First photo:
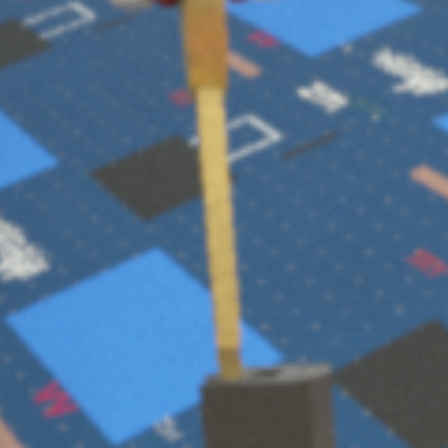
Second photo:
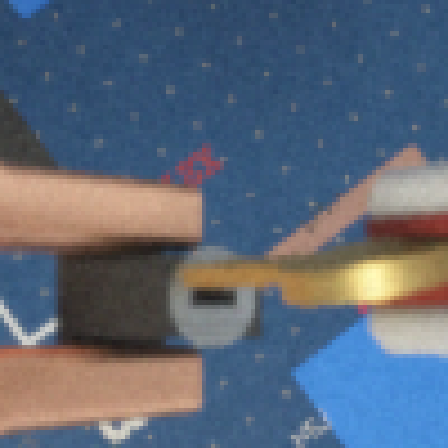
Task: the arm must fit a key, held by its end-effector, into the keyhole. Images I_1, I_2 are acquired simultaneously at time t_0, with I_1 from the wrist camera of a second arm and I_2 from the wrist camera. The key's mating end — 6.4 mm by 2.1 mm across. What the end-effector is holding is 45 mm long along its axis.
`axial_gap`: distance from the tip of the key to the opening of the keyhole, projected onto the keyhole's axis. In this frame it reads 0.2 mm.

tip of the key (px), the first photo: [230, 377]
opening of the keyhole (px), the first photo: [267, 373]
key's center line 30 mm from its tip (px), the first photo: [203, 33]
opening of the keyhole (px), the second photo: [213, 297]
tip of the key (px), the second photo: [190, 273]
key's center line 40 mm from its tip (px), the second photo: [421, 262]
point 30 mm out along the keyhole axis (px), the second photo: [369, 294]
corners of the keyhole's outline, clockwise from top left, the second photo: [189, 287], [236, 288], [236, 307], [189, 307]
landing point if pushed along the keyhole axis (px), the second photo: [190, 273]
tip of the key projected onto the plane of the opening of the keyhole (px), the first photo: [230, 379]
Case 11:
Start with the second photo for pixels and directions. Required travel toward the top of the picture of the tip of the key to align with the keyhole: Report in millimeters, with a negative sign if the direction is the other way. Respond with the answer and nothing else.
-3.0
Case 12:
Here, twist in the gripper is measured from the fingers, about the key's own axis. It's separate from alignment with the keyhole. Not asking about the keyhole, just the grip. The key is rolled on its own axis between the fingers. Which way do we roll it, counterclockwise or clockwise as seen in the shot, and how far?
Clockwise, 15°
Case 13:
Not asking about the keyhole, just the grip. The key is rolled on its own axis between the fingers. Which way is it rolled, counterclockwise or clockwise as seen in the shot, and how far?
Counterclockwise, 15°
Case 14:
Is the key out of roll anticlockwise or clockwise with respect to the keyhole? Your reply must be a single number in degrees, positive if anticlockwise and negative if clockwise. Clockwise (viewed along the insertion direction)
15
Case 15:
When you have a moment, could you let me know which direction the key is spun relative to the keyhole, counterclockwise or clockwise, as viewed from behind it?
Counterclockwise
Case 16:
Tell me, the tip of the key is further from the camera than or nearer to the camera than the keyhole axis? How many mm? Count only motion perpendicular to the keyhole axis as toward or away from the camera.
nearer, 3.2 mm
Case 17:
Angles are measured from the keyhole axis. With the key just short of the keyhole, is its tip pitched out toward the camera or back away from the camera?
Out toward the camera
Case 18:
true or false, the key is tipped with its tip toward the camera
true
